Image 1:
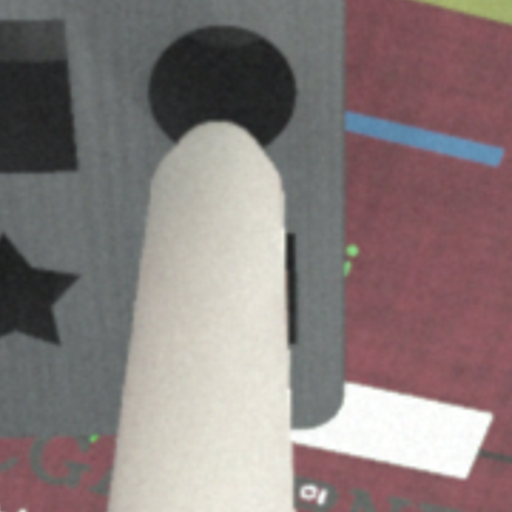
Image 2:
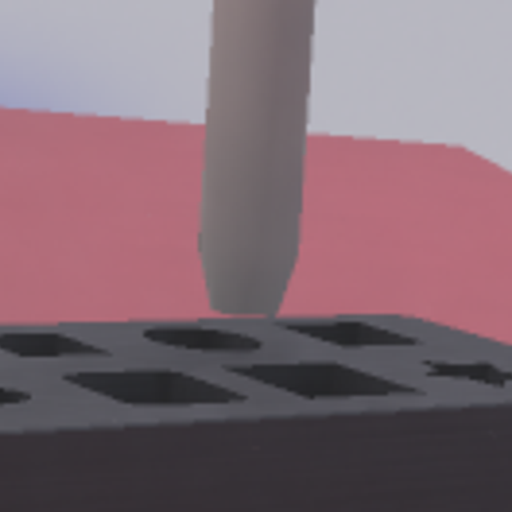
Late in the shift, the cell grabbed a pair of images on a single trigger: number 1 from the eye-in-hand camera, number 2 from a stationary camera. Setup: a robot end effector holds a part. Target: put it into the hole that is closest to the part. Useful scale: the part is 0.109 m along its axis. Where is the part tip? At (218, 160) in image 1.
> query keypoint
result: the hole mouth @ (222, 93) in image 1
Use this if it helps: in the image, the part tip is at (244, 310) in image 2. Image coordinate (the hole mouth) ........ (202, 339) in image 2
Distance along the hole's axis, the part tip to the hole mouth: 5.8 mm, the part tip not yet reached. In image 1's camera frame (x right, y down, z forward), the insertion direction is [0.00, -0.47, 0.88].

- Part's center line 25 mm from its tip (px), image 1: (214, 236)
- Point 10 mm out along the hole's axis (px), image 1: (221, 122)
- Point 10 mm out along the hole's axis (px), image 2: (207, 288)
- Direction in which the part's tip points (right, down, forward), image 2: [-0.06, 1.00, 0.07]
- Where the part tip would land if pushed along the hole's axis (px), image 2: (241, 338)
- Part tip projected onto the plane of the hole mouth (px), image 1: (219, 143)
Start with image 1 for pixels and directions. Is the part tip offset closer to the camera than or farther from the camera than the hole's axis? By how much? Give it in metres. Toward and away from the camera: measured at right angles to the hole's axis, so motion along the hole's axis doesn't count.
0.0090 m farther
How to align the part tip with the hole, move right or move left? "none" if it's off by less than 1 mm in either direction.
none
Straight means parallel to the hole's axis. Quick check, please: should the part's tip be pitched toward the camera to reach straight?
Yes
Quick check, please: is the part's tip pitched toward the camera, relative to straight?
No
